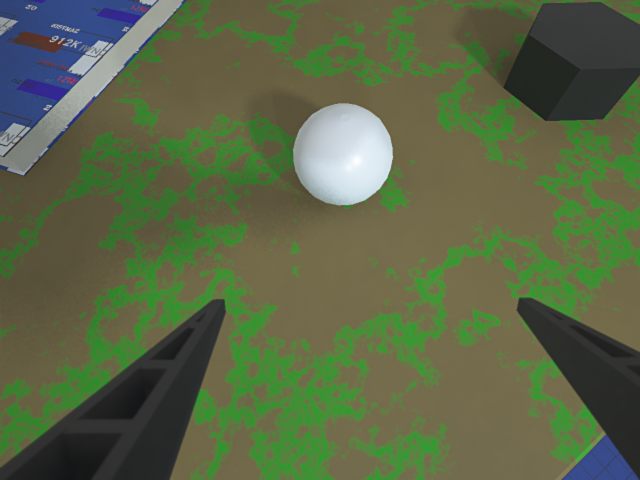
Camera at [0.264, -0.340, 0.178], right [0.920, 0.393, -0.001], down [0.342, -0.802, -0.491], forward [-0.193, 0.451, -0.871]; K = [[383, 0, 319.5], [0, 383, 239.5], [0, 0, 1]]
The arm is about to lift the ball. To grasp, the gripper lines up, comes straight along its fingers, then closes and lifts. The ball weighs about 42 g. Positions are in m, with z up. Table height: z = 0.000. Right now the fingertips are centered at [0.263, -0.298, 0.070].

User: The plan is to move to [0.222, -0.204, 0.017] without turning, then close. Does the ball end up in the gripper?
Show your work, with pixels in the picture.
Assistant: Open fingertips: [267, 160] and [425, 159]
Their height above the table: 0.017 m
Way in: clear.
The fingers overlap it by 0.035 m from their tips.
Width at the pads: 0.050 m
Once gripped, the pads press on it head-on.
Weight: about 42 g
Center of mass: [342, 155]
The pads can hold that.
Answer: Yes.
